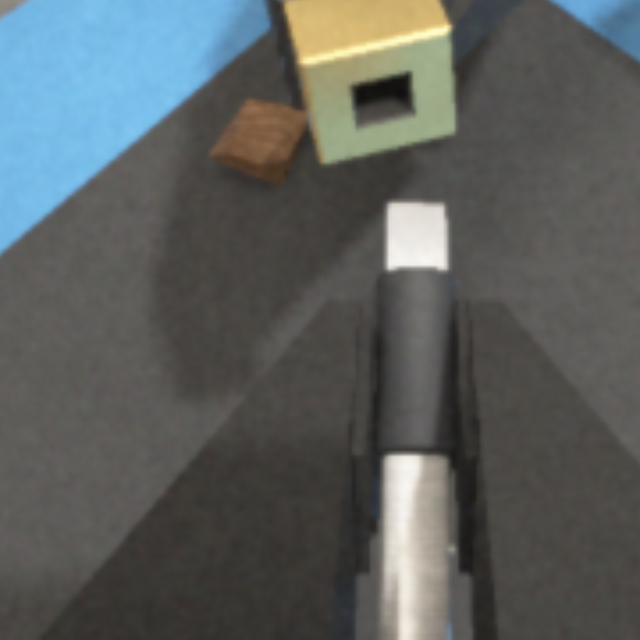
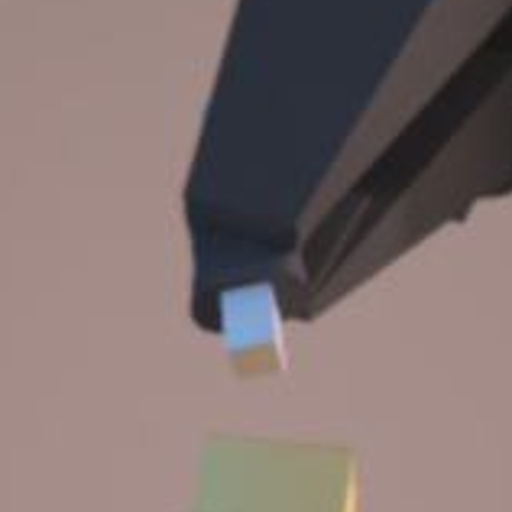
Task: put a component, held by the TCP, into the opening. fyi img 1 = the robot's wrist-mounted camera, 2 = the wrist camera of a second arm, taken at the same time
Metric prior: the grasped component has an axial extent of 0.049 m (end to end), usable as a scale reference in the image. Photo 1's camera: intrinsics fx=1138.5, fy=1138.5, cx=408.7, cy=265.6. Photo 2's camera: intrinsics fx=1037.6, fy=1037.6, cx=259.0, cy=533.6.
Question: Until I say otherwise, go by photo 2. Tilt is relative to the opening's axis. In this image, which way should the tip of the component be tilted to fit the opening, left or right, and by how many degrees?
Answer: Left, 11 degrees
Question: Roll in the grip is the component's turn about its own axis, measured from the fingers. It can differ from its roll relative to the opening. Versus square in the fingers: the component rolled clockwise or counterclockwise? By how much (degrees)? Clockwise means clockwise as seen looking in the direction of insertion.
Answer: 4° clockwise
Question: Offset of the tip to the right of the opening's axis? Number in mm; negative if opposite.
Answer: -5.2
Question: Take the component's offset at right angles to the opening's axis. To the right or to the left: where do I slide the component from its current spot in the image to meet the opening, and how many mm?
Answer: To the right, 5.2 mm
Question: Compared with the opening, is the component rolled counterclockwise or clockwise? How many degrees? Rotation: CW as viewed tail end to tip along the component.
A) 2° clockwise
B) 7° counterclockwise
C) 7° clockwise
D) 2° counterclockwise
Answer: C
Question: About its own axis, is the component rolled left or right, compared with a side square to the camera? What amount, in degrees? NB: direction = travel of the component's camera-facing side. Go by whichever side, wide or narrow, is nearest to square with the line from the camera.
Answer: Unclear from this view: probably between 29° left and 1° right. A closer look or another angle would help.
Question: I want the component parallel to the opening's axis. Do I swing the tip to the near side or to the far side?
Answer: far side
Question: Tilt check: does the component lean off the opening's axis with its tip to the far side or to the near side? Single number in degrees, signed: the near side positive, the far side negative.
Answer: 17
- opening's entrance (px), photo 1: (383, 100)
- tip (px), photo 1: (414, 215)
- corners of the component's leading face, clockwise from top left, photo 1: (388, 201), (445, 203), (439, 227), (385, 226)
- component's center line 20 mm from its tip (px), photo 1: (414, 384)
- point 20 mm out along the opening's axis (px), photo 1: (426, 227)
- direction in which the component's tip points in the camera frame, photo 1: [0.00, -0.92, 0.40]
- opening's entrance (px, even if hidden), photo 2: (283, 466)
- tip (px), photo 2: (256, 360)
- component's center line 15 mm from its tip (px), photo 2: (247, 275)
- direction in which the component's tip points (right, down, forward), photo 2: [0.08, 0.84, -0.53]
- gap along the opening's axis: 13.6 mm
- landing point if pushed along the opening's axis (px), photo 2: (241, 462)
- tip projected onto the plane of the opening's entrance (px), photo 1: (386, 131)
